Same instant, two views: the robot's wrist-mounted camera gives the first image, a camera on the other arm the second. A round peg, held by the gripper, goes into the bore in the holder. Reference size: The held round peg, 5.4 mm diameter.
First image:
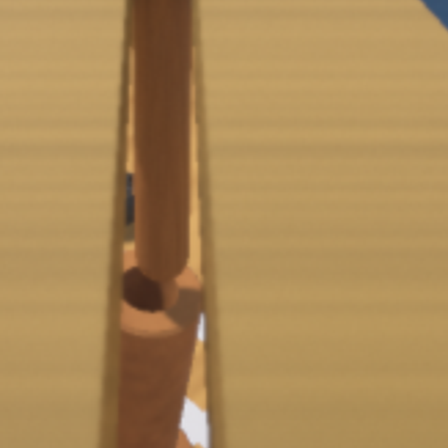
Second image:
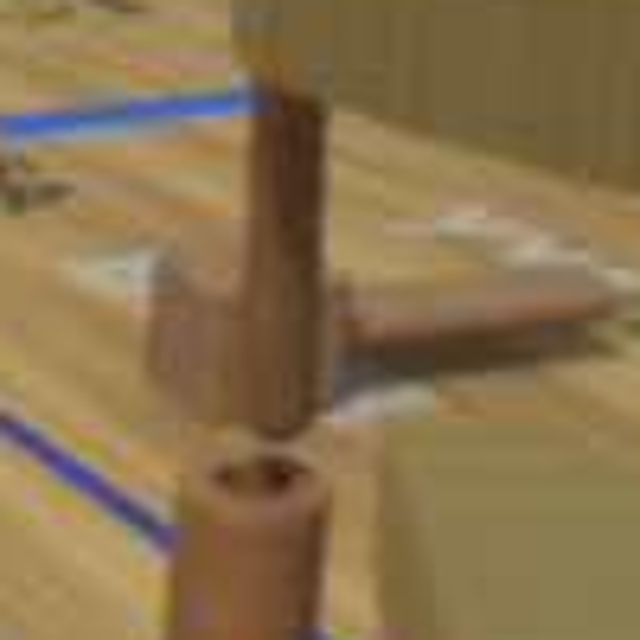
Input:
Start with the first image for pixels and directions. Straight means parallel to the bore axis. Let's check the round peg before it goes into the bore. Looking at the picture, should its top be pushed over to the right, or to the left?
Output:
Right

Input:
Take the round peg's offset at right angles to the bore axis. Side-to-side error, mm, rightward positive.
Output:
1.1 mm

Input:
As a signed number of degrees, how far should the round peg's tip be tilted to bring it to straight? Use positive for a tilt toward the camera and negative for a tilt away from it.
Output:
-1.5°

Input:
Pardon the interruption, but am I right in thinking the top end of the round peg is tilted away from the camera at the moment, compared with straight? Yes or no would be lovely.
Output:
Yes

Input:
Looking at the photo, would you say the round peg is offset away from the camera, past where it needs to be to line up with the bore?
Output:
No

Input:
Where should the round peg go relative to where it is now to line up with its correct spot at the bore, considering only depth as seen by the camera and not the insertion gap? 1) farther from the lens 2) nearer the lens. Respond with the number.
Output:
1
